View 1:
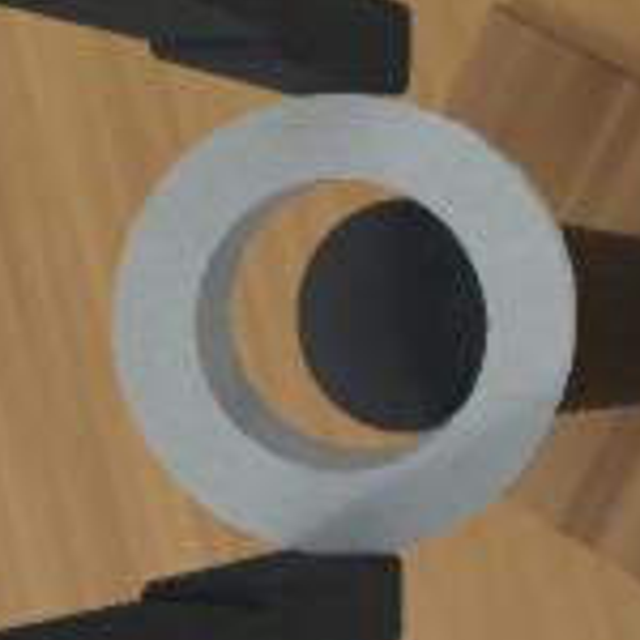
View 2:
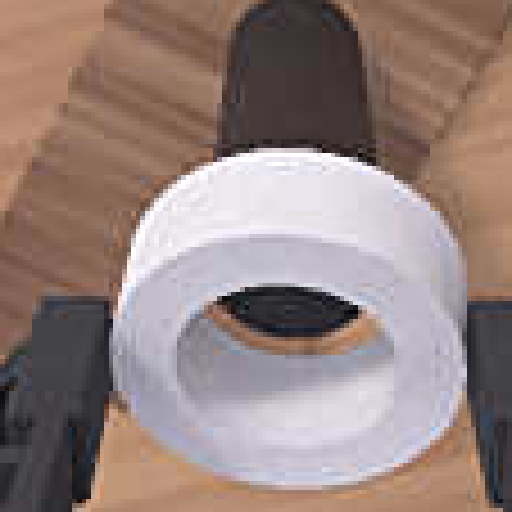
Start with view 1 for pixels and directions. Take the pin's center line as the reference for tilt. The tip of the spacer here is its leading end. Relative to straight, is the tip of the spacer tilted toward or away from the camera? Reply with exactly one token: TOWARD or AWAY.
AWAY
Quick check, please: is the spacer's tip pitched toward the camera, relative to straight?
No
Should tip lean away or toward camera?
toward
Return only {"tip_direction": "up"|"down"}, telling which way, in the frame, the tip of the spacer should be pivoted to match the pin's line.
{"tip_direction": "down"}
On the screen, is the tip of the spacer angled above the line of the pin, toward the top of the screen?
Yes
